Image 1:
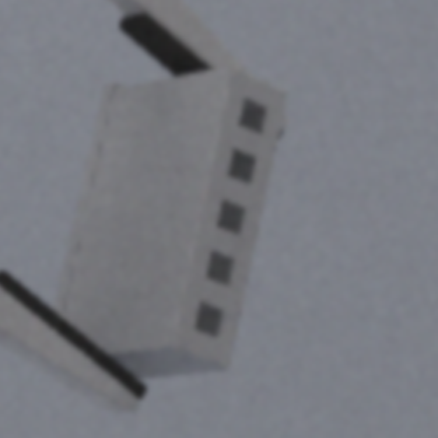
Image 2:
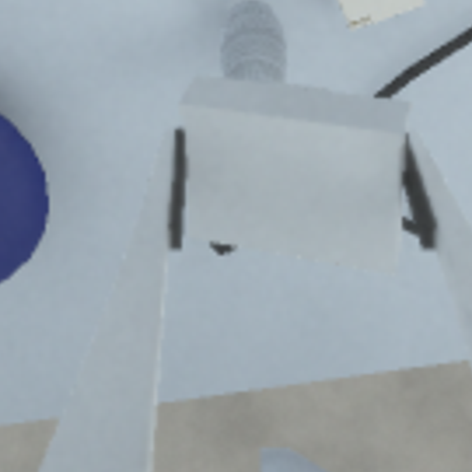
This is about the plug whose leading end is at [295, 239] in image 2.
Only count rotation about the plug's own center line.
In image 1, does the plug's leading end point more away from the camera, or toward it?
toward
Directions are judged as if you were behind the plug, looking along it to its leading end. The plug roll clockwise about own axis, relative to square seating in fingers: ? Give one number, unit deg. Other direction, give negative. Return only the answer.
16
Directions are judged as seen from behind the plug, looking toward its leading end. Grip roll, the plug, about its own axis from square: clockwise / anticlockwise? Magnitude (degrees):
clockwise, 16°
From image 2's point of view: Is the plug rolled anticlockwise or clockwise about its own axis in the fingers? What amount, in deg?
clockwise, 16°
